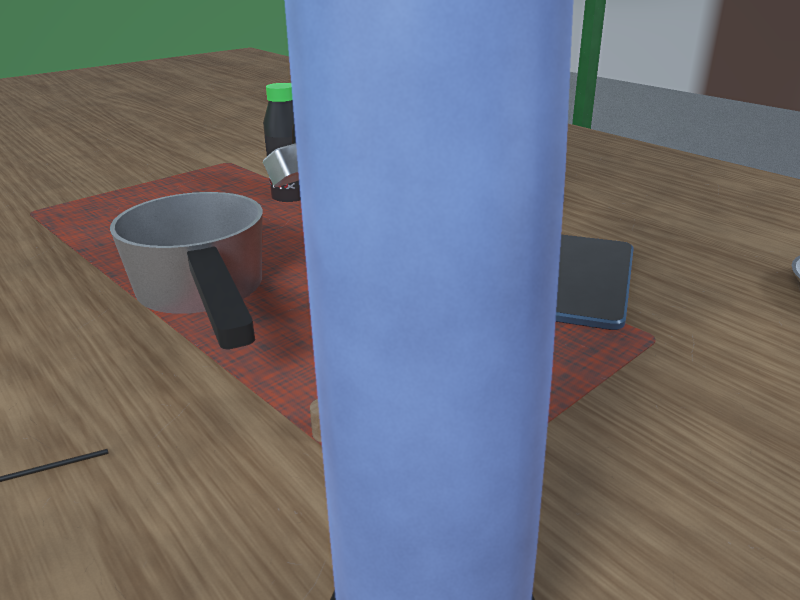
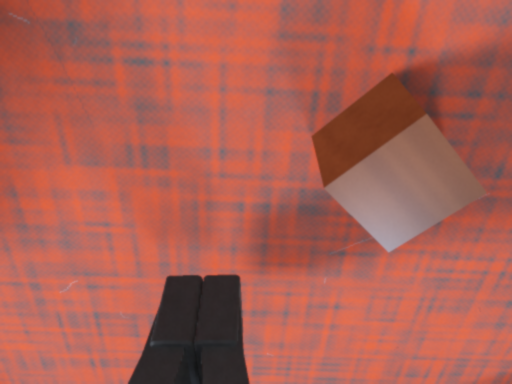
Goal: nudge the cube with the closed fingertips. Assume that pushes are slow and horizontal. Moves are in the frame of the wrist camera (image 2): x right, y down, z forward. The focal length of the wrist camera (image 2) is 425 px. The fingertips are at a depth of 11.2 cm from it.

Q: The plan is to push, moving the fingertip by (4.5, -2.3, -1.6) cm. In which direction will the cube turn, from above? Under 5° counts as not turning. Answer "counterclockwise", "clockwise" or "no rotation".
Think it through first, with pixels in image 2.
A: The push goes from (206, 304) to (396, 218).
In image 2, it goes mostly right.
The center of mass is at (390, 161). Projected to the push's height, it's at (397, 174).
The push's line passes below the center of mass.
Pushing right, below the center of mass, turns it counterclockwise.
Answer: counterclockwise
